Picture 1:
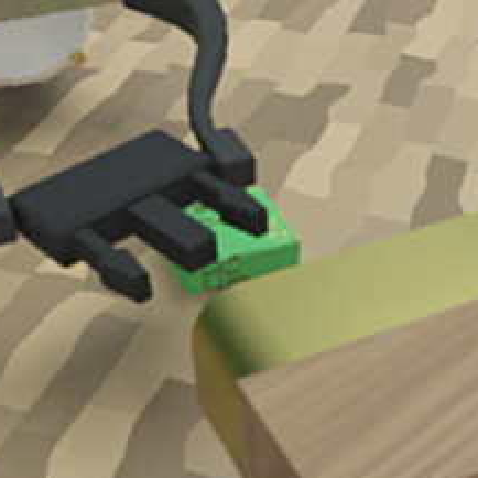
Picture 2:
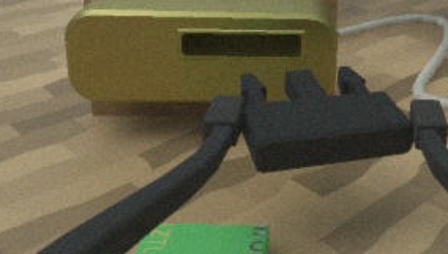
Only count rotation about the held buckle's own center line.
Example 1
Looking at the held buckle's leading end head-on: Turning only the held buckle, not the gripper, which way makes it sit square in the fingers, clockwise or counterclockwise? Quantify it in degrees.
2 deg clockwise
